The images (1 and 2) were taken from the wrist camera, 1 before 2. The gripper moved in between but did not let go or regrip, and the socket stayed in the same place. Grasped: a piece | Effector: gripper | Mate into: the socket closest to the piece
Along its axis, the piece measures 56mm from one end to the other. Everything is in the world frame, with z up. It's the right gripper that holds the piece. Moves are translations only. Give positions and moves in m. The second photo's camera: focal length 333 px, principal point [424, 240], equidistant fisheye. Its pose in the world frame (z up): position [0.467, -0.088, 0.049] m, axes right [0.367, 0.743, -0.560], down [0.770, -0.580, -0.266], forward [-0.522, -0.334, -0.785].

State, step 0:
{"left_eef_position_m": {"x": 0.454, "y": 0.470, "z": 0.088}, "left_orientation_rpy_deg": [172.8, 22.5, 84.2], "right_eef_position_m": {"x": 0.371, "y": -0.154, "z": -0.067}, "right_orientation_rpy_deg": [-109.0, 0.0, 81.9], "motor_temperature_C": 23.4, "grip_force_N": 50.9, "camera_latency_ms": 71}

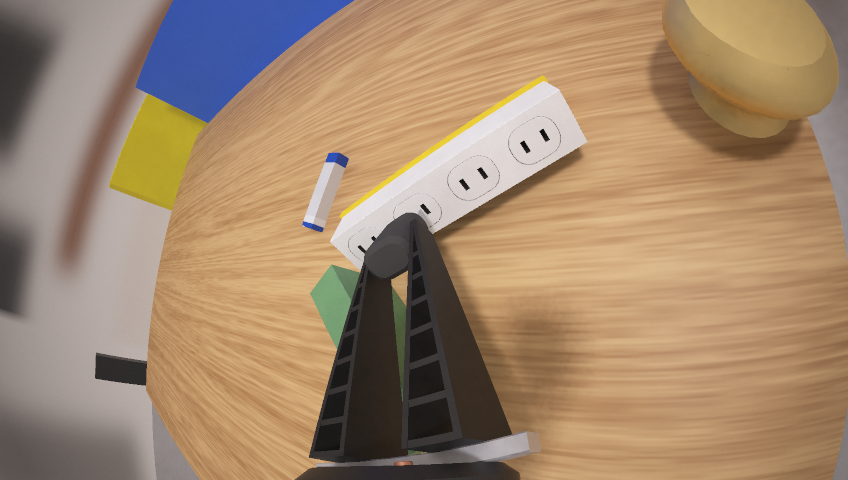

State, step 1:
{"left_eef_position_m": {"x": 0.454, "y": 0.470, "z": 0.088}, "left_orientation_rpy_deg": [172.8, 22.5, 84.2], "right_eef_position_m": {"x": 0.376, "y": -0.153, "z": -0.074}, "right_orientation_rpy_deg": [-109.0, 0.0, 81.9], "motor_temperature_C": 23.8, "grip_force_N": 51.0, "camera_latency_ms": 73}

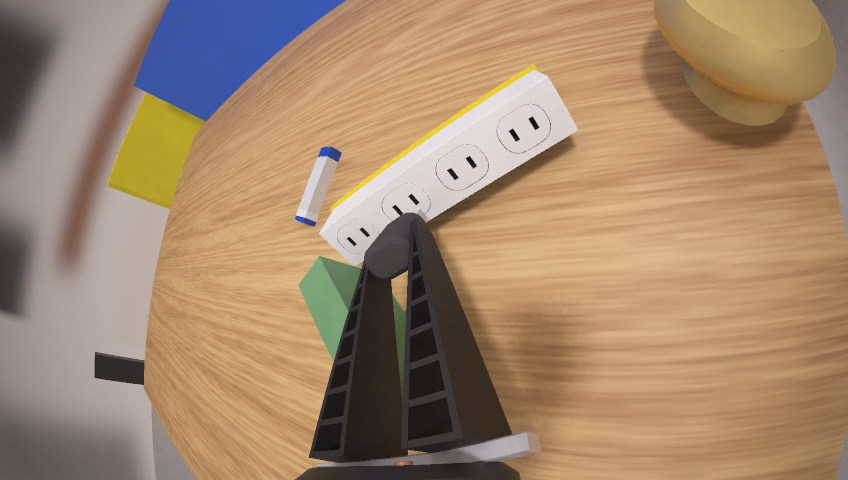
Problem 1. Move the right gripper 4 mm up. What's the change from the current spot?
{"x": 0.000, "y": 0.000, "z": 0.004}

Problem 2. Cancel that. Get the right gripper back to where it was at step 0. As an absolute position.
{"x": 0.371, "y": -0.154, "z": -0.067}
